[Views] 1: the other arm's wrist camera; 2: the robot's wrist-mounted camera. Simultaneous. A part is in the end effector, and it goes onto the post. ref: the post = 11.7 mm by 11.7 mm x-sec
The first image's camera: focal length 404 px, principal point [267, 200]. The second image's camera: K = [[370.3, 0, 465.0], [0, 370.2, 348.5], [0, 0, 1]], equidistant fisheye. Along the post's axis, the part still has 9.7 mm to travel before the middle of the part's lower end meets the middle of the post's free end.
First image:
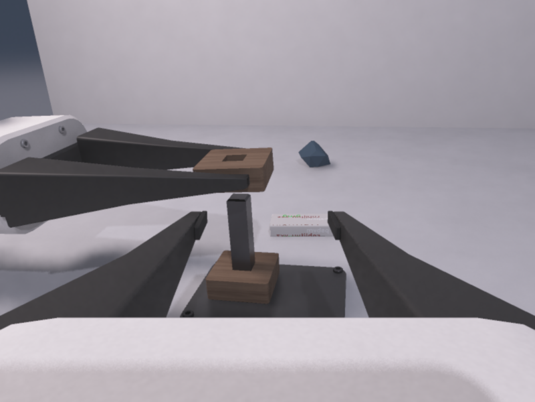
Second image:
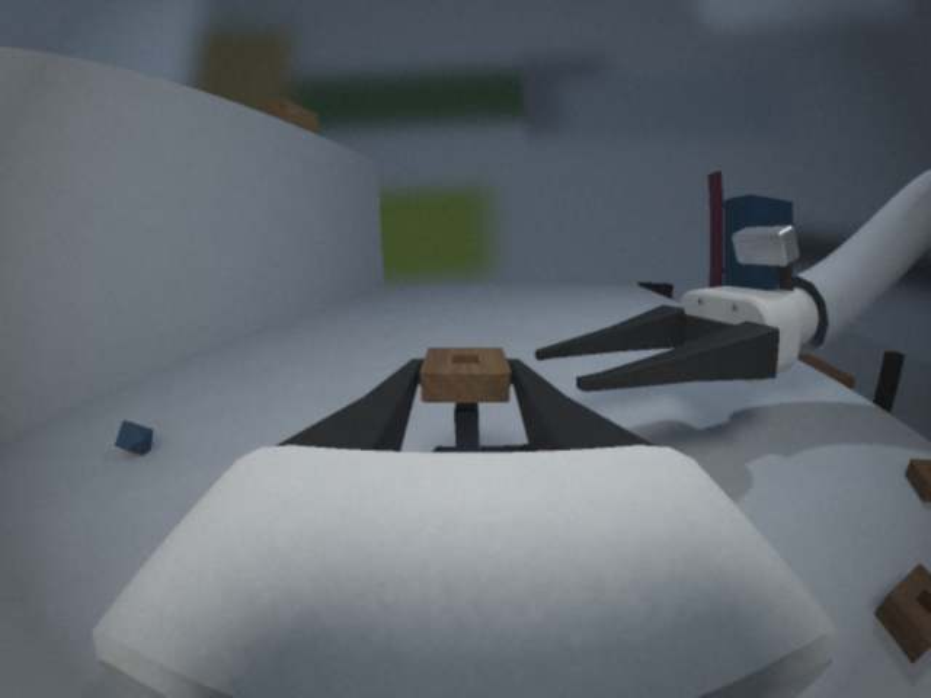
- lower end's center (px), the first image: [237, 180]
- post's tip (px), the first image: [238, 196]
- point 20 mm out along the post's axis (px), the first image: [236, 163]
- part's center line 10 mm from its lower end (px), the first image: [235, 163]
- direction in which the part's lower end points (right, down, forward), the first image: [0.08, 0.92, 0.38]
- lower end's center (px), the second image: [465, 386]
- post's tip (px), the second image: [466, 404]
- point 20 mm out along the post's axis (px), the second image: [464, 365]
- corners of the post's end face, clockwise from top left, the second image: [457, 400], [476, 400], [475, 408], [455, 408]
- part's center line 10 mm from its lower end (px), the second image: [465, 366]
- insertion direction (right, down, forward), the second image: [0.04, 0.96, 0.26]
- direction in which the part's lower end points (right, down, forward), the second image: [0.00, 0.96, 0.29]
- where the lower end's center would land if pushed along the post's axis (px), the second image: [466, 404]
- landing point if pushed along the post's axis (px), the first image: [238, 196]

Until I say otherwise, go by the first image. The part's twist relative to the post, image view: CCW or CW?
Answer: CCW

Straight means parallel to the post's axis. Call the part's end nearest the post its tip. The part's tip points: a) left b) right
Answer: b

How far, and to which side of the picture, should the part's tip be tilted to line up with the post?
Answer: 2° to the left

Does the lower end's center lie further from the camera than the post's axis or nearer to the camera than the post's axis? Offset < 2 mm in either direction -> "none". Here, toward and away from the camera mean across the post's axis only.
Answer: none
